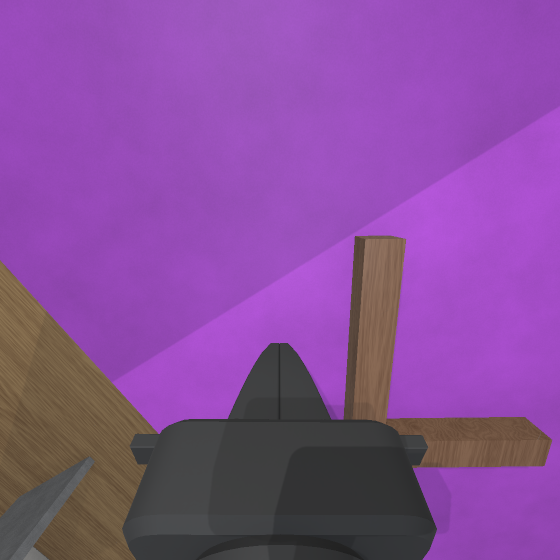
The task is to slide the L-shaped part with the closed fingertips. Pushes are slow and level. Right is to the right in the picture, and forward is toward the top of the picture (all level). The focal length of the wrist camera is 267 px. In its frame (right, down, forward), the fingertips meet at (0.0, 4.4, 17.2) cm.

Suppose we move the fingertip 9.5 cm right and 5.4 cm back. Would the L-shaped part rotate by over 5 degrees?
Yes
